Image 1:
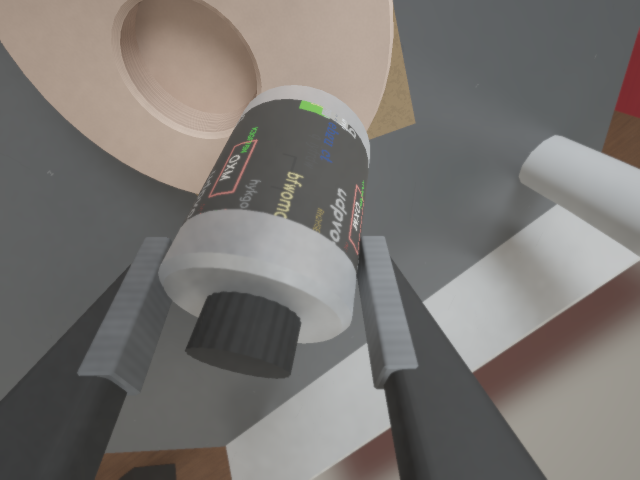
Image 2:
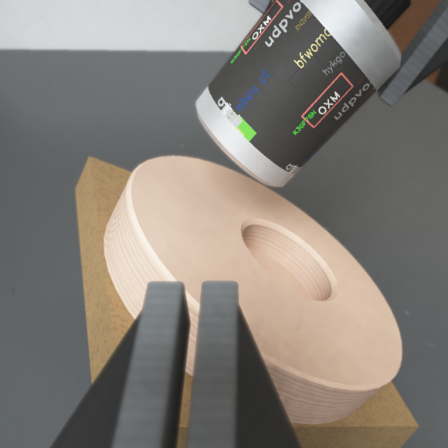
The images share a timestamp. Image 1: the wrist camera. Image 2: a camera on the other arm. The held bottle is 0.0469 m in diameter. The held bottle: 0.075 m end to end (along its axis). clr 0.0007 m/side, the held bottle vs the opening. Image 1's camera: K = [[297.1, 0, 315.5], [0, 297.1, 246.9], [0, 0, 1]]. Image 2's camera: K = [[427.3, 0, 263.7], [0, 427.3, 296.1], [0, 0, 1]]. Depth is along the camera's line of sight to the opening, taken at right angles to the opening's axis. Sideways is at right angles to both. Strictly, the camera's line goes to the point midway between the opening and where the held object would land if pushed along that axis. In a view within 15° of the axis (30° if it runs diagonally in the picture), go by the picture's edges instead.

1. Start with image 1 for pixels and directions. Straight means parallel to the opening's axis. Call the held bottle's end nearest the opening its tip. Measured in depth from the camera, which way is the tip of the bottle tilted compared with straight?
Toward the camera
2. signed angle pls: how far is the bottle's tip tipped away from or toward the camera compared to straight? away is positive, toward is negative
-4°
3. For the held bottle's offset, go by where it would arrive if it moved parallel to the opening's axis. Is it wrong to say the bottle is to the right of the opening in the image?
No
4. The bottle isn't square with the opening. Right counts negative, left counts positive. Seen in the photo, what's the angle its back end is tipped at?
8°
